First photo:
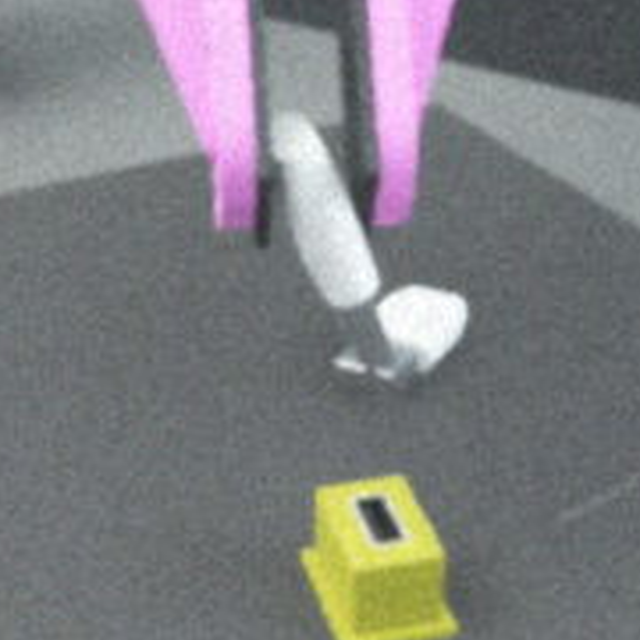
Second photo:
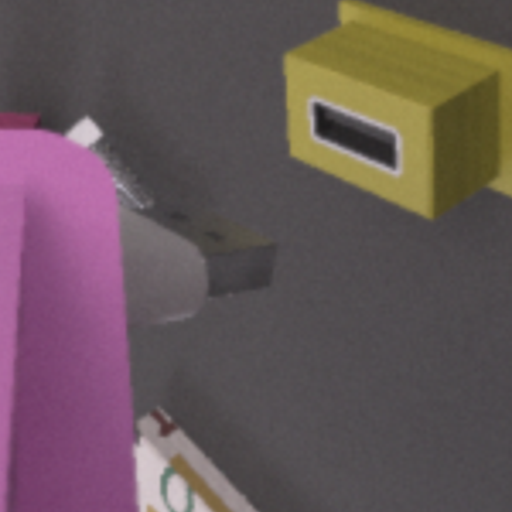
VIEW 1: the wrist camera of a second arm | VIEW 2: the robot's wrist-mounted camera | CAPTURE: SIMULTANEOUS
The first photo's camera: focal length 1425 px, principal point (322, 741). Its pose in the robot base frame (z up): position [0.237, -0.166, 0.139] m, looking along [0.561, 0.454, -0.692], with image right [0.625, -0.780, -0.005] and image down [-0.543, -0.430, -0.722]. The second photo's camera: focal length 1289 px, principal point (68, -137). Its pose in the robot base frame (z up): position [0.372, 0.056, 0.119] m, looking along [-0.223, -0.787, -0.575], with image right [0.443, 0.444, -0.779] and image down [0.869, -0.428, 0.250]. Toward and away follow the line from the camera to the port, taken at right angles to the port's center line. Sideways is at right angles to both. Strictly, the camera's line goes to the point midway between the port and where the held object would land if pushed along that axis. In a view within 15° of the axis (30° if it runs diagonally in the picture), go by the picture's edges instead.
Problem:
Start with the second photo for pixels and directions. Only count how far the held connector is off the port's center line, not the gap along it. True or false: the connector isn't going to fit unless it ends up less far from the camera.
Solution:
False

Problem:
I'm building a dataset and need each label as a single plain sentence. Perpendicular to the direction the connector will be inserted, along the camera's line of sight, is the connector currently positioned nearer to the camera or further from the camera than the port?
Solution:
It is positioned nearer to the camera.

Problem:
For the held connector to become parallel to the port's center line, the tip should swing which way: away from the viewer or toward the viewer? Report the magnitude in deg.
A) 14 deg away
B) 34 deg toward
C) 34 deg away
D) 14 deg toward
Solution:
D

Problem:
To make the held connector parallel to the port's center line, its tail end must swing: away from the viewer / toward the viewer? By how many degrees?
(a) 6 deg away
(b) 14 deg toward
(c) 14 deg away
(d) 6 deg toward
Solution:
c

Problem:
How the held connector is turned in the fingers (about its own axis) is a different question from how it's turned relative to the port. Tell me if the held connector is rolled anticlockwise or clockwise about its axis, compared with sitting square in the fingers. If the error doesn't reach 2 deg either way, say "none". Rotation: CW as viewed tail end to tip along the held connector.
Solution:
anticlockwise

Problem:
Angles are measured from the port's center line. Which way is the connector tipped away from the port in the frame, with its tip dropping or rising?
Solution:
dropping
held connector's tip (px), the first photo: (371, 350)
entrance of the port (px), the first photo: (379, 519)
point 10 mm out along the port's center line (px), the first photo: (380, 462)
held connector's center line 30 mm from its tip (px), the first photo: (295, 155)
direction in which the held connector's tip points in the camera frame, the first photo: [0.34, 0.63, 0.70]
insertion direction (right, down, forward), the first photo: [0.01, 0.72, 0.69]
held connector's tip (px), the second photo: (231, 242)
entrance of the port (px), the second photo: (354, 134)
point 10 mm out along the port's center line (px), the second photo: (295, 168)
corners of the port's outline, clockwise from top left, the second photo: (312, 99), (396, 133), (397, 171), (314, 135)
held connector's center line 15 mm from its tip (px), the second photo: (124, 258)
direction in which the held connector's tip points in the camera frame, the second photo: [0.75, 0.09, 0.65]
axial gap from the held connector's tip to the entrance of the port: 25 mm
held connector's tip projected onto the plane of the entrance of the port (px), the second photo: (389, 148)
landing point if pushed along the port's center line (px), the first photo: (368, 501)
